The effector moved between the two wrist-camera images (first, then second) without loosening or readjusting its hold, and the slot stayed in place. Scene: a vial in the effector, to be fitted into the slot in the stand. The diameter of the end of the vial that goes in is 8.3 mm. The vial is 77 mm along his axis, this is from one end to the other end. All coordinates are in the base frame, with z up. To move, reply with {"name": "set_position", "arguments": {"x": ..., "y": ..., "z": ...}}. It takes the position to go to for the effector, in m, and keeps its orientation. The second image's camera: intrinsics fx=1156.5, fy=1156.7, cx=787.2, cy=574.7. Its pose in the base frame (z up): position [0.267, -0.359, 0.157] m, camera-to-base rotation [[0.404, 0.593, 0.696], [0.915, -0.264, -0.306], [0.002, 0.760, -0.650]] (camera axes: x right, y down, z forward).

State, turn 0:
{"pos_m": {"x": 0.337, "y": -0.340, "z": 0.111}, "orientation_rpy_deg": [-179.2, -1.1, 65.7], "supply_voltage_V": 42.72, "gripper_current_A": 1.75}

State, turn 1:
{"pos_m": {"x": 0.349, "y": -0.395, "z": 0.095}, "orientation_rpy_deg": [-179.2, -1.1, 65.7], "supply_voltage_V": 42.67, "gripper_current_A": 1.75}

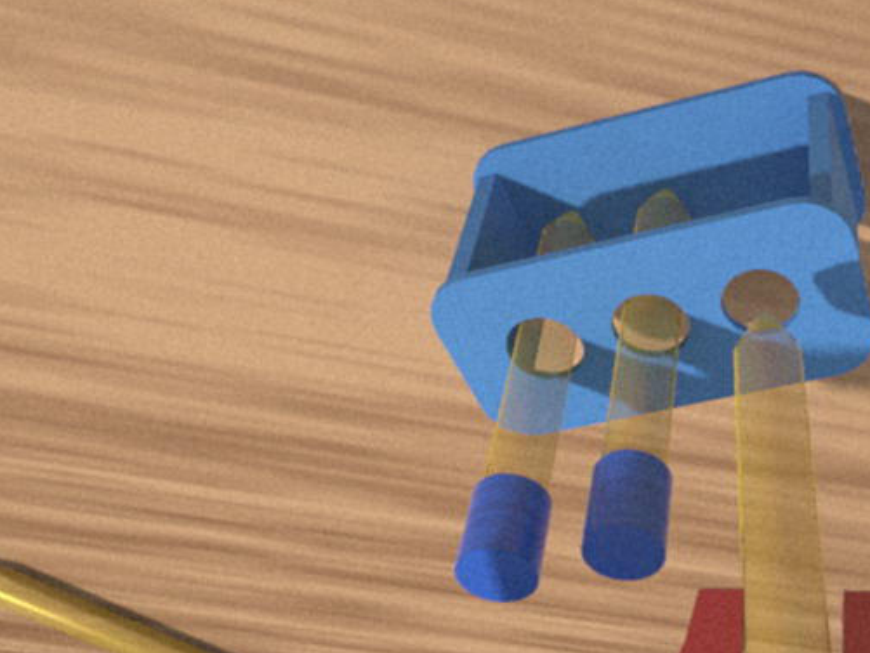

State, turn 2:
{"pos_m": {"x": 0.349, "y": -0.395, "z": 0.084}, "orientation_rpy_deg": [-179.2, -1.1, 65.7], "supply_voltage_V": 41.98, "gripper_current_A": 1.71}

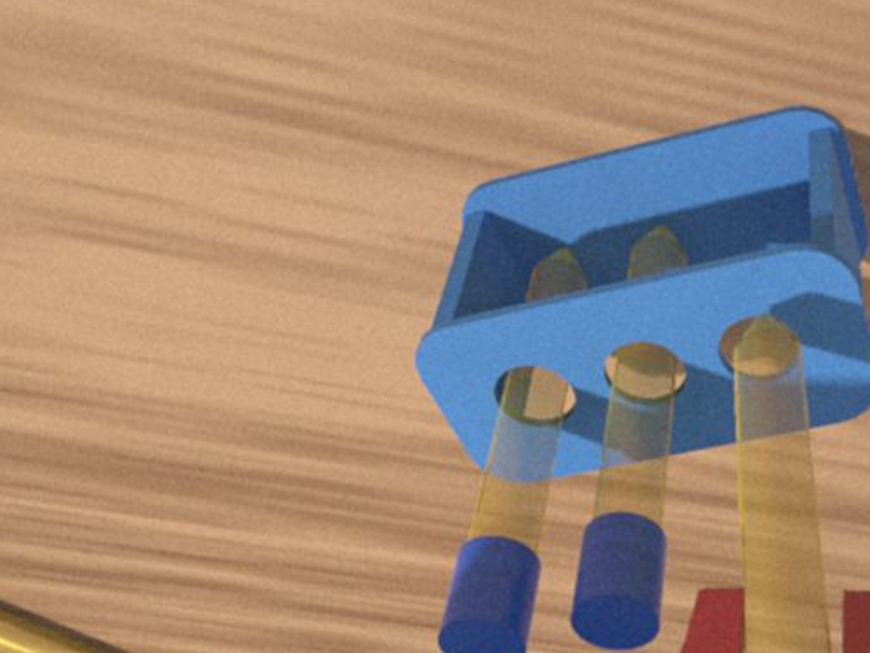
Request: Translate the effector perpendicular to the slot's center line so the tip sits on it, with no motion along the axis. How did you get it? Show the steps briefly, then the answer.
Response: Now at {"x": 0.349, "y": -0.395, "z": 0.084}
Move by {"x": 0.006, "y": -0.004, "z": 0.000}
x: 0.349 + 0.006 = 0.355
y: -0.395 - 0.004 = -0.399
z: 0.084 + 0.000 = 0.084
Answer: {"name": "set_position", "arguments": {"x": 0.355, "y": -0.399, "z": 0.084}}
